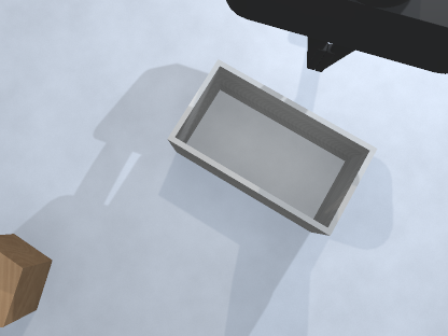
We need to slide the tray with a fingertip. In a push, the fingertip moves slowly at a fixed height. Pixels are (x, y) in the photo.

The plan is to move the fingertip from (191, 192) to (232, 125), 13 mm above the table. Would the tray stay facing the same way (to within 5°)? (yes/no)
no

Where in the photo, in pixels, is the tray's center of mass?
(266, 151)
